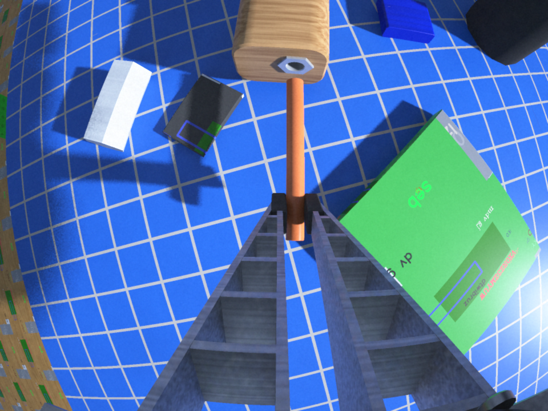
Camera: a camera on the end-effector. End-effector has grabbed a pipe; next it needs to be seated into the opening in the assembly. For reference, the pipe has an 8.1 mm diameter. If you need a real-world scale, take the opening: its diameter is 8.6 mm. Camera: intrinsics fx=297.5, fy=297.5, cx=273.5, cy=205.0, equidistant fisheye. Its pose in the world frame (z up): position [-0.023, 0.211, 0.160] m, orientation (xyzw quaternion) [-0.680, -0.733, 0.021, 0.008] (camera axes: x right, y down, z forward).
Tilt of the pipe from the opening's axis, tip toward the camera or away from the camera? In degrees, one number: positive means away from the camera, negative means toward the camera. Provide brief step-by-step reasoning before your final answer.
If it were straight, the pipe would be seen about 64° from end-on
It's seen about 63° from end-on
Its rear end leans 64 - 63 = 1° toward the camera, so its tip points away from the camera
So: 1
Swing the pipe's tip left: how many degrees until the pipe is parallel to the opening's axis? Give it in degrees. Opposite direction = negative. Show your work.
Tip at [294, 81]
50 mm back along its center line: [295, 184]
If it were straight, that would be at [287, 184]
The difference has a component of 7.3 px right
At about 2.26 px/mm, that's 7.3 / 2.26 = 3.2 mm
Its rear end leans asin(3.2 / 50) = 4° that way, so its tip points left
So: -4
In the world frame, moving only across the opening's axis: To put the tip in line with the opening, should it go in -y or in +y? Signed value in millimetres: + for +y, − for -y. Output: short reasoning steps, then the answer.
Move right ≈ -0.2 mm, along [0.00, 1.00, 0.02]
Move away from the camera ≈ -0.6 mm, along [0.00, 0.02, -1.00]
y: -0.2 × 1.0 + -0.6 × 0.02 = -0.2 mm
So: -0.2
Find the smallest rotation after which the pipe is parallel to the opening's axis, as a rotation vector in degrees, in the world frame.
[0, 1, -4]
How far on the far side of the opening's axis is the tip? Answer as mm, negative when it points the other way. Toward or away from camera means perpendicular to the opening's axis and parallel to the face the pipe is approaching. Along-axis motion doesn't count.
0.6
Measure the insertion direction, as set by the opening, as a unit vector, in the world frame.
[-1.00, 0.00, 0.00]
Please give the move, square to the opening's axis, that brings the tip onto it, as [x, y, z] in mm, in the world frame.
[0.0, -0.2, 0.6]
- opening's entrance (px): [295, 66]
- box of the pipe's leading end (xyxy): [286, 77, 303, 85]
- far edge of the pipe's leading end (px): [294, 85]
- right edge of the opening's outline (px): [304, 67]
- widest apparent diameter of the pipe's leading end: 17 px
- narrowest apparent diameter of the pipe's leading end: 7 px
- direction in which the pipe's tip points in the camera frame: [0.01, -1.00, 0.06]
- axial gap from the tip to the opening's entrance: 8.1 mm
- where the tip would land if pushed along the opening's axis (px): [295, 67]
